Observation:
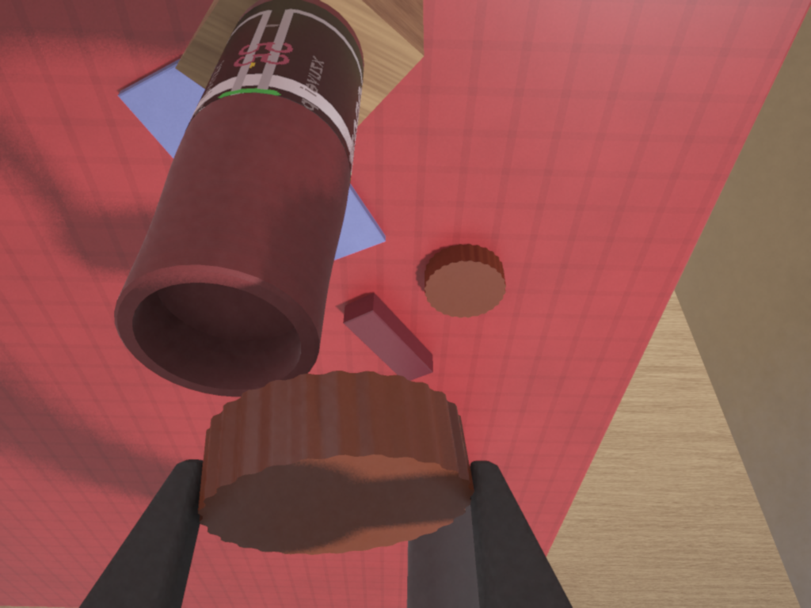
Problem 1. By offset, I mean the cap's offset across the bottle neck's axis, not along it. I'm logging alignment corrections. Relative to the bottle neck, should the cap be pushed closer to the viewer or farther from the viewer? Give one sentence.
It should be pushed closer to the viewer.
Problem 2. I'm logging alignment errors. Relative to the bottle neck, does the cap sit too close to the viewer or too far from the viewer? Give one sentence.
It sits too far from the viewer.
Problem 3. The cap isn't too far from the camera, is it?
Yes, it is.
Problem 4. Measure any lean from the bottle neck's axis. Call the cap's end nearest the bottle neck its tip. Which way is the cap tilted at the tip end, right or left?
Left
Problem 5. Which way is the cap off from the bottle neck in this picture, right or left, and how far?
Right, 22 mm
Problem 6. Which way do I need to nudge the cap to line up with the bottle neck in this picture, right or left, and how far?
Left, 22 mm
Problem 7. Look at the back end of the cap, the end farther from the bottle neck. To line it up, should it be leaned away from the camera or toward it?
Toward it
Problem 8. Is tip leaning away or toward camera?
toward
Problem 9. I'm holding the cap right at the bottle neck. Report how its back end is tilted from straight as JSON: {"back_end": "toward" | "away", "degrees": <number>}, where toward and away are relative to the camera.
{"back_end": "away", "degrees": 3.9}
